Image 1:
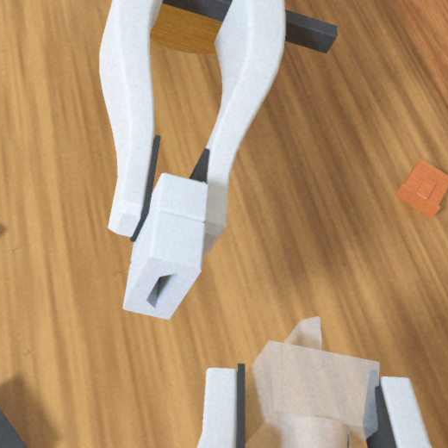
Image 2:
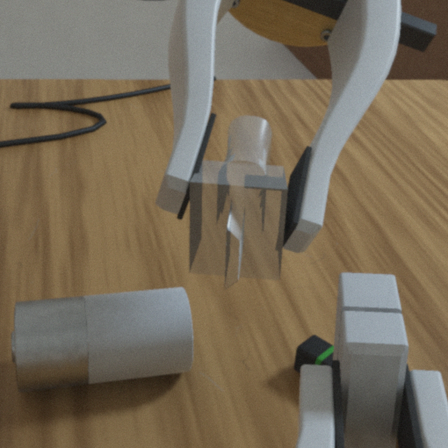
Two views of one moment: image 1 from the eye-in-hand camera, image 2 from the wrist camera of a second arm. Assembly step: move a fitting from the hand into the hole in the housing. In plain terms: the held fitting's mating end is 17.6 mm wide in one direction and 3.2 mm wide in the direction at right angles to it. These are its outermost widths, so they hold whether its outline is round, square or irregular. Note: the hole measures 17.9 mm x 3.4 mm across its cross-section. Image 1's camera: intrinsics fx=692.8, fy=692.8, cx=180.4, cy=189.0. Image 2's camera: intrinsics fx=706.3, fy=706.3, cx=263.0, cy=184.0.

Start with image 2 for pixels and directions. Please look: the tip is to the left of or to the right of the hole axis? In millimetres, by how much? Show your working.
Tip at [232, 260], hole at [362, 324]
Gap along the axis ≈ 8.1 mm
Pushed straight in, it lands at [228, 281]
Its miss has a component of 135.3 px to the left
Scale that way ≈ 4.66 px/mm
Offset = 135.3 / 4.66 = 29.0 mm
=> 29.0 mm left
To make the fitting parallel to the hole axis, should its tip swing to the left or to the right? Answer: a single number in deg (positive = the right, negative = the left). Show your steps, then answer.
Tip at [232, 260]
30 mm back along its center line: [243, 190]
If it were straight, that would be at [243, 198]
The difference has a component of 0.0 px to the left
At about 3.84 px/mm, that's 0.0 / 3.84 = 0.0 mm
Its back end leans asin(0.0 / 30) = 0° that way
=> 0
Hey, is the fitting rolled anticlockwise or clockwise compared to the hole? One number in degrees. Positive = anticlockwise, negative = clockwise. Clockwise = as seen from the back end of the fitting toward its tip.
3
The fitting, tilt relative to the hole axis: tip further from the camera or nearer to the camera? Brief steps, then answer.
Tip at [232, 260]
30 mm back along its center line: [243, 190]
If it were straight, that would be at [243, 198]
The difference has a component of 8.5 px nearer to the camera
At about 3.42 px/mm, that's 8.5 / 3.42 = 2.5 mm
Its back end leans asin(2.5 / 30) = 5° that way, so its tip points further from the camera
=> further
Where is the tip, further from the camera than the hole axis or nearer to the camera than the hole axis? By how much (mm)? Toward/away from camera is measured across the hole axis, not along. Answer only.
9.9 mm nearer
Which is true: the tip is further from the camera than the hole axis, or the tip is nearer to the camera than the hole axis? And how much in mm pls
9.9 mm nearer
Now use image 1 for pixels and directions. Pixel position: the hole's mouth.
[159, 290]
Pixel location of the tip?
[297, 334]
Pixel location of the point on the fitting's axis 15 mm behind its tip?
[300, 400]
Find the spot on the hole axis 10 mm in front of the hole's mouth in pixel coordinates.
[154, 331]
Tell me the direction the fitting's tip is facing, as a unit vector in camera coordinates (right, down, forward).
[0.07, -0.74, 0.66]
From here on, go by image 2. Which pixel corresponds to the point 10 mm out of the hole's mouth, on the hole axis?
[359, 297]
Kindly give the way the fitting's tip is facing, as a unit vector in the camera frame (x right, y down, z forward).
[-0.06, 0.52, -0.85]
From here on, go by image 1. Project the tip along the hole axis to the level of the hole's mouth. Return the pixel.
[297, 300]
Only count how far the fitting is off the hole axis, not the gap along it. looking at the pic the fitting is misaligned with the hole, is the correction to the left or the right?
to the left
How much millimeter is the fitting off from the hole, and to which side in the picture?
30.7 mm to the right
